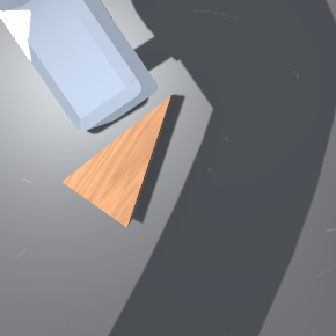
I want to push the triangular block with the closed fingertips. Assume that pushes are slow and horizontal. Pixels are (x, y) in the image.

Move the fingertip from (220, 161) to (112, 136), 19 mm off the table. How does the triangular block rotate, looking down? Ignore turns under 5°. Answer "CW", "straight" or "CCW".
CCW
